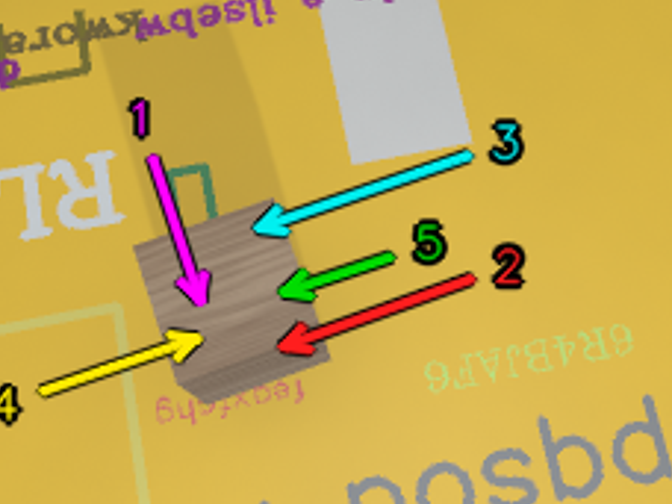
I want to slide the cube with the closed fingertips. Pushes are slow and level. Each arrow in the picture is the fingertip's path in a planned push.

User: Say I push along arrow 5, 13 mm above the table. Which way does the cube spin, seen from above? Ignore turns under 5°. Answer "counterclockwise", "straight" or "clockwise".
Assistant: straight
